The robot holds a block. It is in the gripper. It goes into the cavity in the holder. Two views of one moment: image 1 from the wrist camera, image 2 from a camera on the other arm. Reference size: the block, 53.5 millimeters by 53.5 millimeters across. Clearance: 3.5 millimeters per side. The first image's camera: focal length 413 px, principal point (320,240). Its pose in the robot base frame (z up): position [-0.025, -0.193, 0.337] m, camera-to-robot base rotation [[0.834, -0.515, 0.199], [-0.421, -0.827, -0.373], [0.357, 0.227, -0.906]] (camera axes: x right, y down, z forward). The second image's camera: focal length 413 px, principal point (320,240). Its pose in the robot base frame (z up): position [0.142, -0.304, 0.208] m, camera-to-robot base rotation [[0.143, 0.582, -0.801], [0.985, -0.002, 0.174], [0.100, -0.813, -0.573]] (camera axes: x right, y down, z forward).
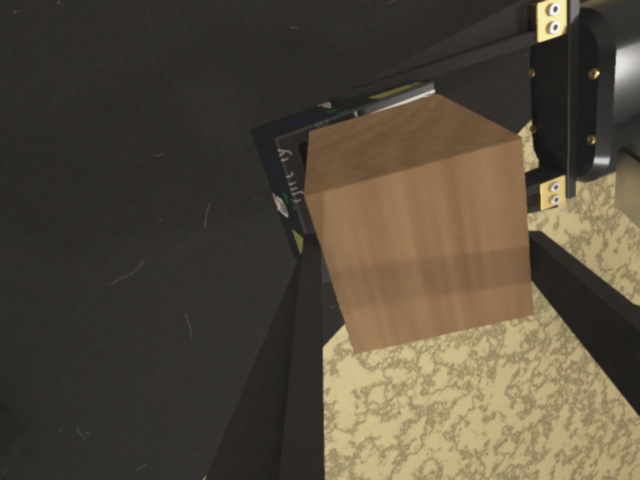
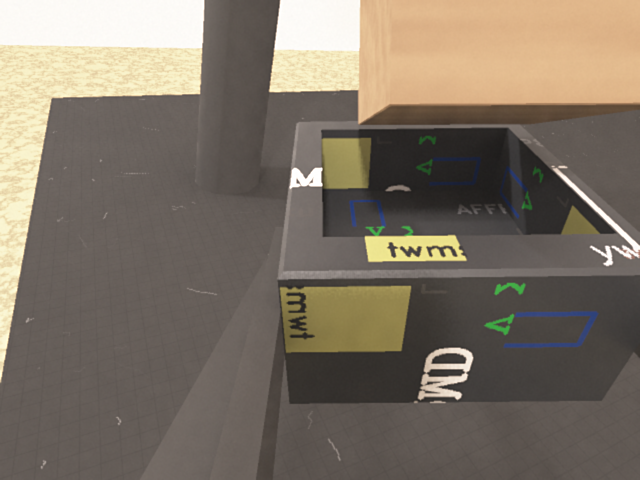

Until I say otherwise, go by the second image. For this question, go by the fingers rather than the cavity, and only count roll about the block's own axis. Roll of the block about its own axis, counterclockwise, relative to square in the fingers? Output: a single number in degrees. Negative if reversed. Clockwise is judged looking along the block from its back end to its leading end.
15.3
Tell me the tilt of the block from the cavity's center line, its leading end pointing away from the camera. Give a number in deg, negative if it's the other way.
-22.7
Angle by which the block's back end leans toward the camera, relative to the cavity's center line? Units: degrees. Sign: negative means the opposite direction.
-22.7
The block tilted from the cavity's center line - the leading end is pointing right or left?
right
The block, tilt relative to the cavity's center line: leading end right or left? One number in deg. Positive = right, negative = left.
7.2
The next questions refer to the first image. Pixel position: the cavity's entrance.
(373,184)
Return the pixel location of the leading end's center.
(386,173)
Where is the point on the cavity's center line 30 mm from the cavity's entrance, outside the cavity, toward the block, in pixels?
(410,200)
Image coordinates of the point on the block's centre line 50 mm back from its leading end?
(408,220)
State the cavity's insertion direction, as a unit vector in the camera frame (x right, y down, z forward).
[-0.40, -0.32, 0.86]
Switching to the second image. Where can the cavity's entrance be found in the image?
(435,169)
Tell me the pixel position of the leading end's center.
(479,117)
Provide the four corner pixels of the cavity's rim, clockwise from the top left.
(321,129), (507,127), (617,233), (322,237)
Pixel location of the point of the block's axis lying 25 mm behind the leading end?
(486,5)
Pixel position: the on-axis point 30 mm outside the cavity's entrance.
(456,47)
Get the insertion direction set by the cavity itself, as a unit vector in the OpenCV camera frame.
[0.01, 0.81, 0.58]
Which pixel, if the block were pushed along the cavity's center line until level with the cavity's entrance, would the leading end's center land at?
(467,169)
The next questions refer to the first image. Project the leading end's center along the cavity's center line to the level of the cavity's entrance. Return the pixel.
(369,168)
